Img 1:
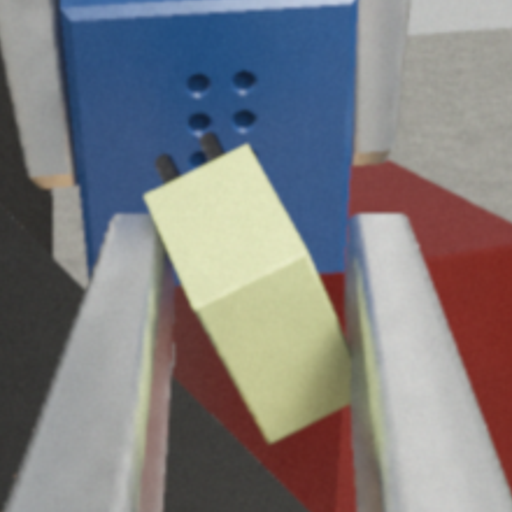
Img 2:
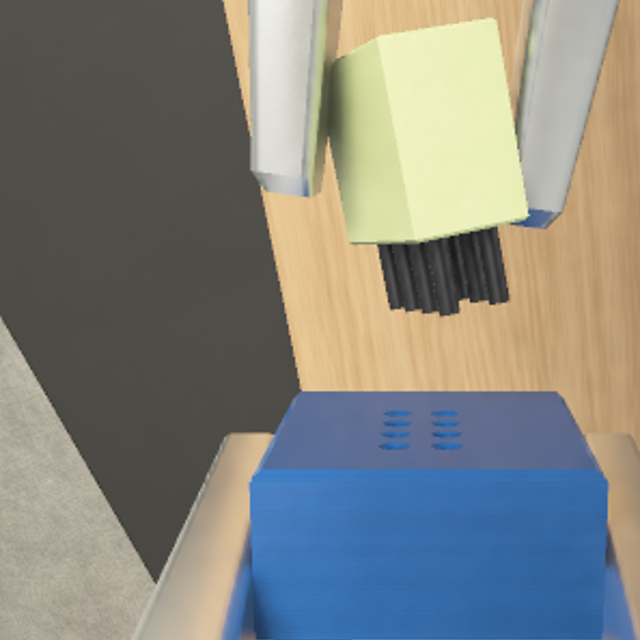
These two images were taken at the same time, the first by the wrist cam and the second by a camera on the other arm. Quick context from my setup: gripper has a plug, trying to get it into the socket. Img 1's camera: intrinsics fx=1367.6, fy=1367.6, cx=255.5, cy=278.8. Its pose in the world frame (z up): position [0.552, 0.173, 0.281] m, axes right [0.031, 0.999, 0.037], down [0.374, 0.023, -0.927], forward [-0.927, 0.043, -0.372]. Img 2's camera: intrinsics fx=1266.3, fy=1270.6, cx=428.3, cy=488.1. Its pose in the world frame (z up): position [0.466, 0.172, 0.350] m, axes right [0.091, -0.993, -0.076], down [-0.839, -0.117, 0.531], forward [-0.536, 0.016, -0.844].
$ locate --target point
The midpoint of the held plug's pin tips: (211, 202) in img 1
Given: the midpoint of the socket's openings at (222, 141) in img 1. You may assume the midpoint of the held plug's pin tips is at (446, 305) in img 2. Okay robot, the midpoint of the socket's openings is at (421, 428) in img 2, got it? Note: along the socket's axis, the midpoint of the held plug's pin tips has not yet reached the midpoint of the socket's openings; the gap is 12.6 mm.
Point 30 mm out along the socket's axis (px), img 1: (255, 311)
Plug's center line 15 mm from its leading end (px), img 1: (255, 289)
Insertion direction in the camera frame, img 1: [-0.13, -0.63, 0.77]
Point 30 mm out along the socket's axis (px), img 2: (421, 122)
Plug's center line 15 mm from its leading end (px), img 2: (418, 150)
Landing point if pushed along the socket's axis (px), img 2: (446, 430)
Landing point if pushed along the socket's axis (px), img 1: (200, 136)

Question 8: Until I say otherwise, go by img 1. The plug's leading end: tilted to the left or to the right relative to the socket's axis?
Left

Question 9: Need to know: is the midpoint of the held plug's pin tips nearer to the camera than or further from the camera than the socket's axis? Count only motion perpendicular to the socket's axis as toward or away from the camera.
Nearer

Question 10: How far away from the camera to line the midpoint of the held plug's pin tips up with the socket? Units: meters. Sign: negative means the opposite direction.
+0.0012

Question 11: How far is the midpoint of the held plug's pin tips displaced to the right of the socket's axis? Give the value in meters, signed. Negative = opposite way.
-0.0024

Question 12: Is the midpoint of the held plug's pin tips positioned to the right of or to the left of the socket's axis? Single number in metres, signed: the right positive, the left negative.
-0.0024

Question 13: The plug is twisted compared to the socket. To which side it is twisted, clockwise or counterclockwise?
Counterclockwise

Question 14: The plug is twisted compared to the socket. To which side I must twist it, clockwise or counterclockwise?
Clockwise

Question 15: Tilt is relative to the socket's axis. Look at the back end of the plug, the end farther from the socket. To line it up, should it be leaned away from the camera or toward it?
Toward it

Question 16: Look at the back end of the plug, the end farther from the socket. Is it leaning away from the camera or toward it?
Away

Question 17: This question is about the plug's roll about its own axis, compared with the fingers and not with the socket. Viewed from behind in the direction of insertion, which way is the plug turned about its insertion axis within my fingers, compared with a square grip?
Anticlockwise

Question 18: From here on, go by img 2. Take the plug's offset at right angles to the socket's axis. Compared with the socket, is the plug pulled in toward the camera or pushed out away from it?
Pulled in

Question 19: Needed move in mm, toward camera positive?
-0.8 mm
